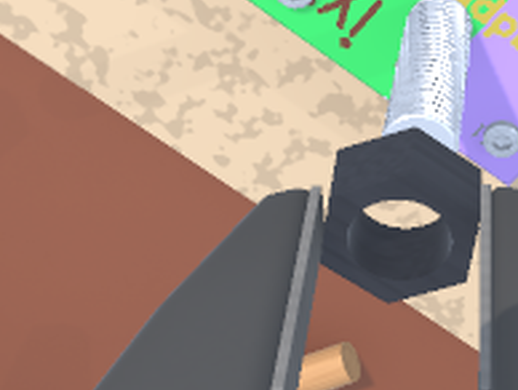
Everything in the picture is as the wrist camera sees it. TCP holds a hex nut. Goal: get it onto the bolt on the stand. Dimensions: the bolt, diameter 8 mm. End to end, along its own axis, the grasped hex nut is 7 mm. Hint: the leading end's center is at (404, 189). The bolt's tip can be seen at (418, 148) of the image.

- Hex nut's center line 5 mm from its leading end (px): (400, 226)
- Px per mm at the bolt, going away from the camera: 8.6
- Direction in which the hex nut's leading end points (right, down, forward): [-0.01, -0.51, 0.86]
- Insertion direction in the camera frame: [0.03, -0.43, 0.90]
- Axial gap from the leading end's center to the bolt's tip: 11 mm
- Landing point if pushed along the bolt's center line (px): (415, 126)
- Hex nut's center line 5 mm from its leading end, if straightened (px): (398, 222)

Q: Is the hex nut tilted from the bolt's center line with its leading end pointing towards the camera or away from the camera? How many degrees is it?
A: Towards, 5°

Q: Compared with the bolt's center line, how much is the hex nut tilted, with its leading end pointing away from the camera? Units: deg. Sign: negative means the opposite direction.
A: -5

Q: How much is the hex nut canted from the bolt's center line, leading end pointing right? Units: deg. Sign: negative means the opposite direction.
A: -3

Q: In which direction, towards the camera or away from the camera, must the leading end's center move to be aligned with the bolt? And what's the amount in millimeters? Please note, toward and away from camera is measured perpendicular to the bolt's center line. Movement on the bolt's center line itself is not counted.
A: Away, 2 mm
